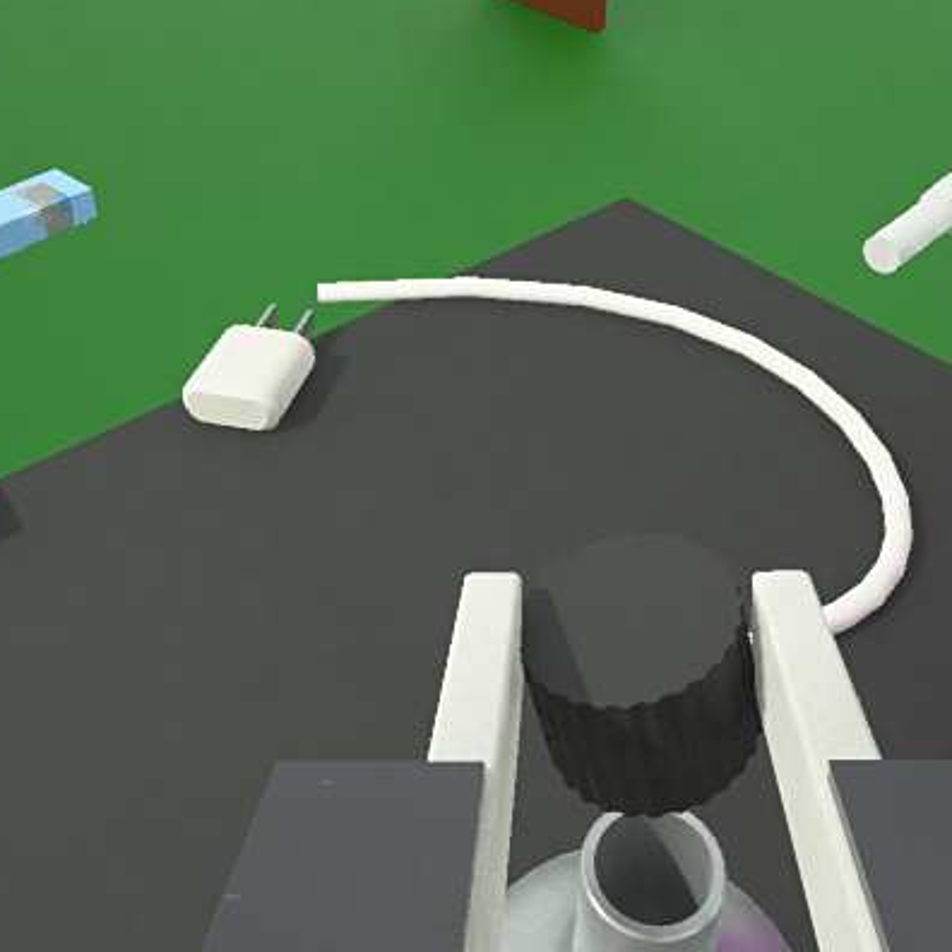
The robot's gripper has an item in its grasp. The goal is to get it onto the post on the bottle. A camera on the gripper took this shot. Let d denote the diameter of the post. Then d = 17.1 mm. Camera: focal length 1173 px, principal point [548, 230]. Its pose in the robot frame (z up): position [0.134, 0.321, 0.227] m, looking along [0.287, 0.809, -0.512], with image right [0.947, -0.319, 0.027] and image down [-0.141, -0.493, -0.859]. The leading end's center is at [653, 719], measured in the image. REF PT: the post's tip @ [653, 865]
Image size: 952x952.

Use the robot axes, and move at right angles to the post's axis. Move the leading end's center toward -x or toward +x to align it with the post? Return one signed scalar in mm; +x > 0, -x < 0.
1.2
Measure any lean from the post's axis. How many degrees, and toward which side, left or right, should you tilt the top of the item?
14 degrees, right
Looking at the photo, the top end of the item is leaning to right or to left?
left
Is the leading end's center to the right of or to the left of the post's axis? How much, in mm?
1.9 mm left
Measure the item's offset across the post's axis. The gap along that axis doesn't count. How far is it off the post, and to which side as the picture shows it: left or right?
1.9 mm to the left
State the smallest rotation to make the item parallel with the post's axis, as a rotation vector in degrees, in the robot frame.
[8, 12, 0]
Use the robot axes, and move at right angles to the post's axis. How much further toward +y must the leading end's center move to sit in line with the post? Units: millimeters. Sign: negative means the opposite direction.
-1.7
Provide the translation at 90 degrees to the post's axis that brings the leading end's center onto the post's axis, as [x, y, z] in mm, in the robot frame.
[1.2, -1.7, 0.0]
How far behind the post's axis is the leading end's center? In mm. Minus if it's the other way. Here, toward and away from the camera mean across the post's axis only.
0.9
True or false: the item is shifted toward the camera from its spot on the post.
False
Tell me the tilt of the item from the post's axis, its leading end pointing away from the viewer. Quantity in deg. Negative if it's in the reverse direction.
-1
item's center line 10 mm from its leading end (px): [636, 653]
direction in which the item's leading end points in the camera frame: [0.21, 0.87, 0.44]
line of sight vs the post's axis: 31°
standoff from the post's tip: 24.7 mm
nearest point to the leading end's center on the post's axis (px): [670, 730]
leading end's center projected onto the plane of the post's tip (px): [638, 854]
